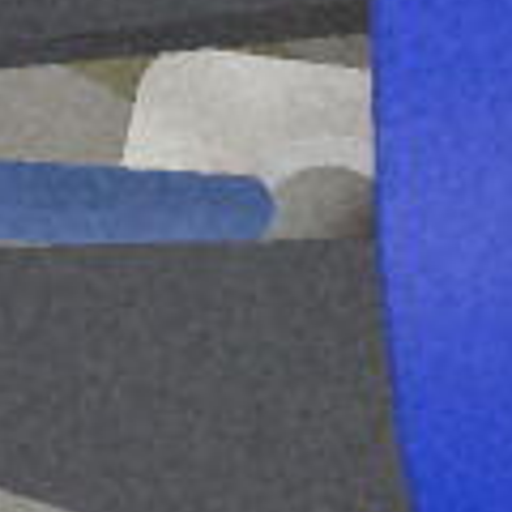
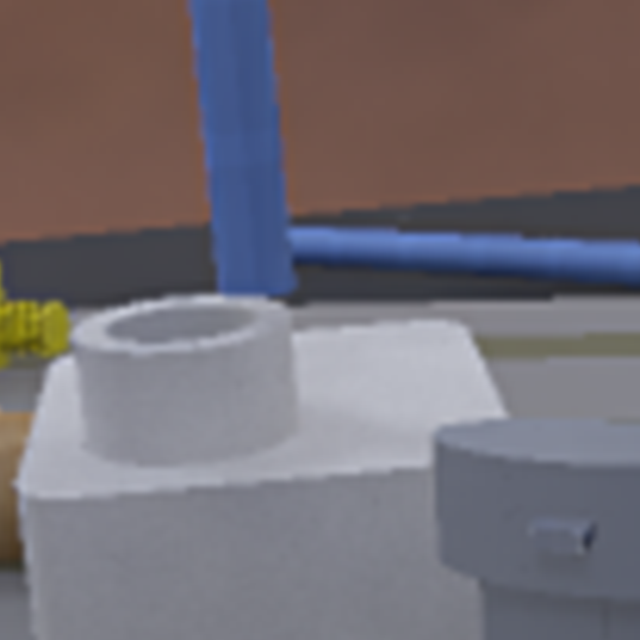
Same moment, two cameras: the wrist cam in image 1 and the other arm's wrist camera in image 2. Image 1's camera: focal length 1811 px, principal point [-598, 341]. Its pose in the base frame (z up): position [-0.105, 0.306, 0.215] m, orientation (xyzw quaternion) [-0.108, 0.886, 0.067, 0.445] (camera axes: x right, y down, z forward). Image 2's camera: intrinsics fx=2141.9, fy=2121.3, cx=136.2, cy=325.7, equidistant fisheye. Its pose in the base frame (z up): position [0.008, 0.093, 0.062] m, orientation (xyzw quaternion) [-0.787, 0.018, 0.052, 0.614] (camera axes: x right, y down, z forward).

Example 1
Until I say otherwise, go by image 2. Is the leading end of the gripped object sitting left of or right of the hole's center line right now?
right
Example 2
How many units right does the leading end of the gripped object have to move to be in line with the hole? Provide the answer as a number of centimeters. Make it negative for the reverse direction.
-0.9
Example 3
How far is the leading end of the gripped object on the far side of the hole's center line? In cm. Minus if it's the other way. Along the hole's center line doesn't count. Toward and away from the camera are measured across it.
-0.2
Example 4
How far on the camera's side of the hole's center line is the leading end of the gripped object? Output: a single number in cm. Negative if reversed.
0.2
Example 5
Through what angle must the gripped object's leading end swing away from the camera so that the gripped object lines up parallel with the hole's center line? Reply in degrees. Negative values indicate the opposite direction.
0
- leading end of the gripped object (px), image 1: [239, 210]
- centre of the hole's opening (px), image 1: [322, 241]
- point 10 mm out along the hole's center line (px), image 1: [278, 240]
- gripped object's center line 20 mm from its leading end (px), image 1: [145, 206]
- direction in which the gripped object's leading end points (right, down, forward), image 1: [0.80, -0.02, 0.60]
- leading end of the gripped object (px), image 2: [256, 289]
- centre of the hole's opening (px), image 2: [181, 322]
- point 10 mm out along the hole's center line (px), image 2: [172, 237]
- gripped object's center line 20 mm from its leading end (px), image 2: [239, 113]
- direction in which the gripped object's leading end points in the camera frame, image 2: [0.10, 0.97, 0.24]
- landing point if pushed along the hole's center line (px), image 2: [259, 319]
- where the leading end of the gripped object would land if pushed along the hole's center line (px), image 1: [254, 210]
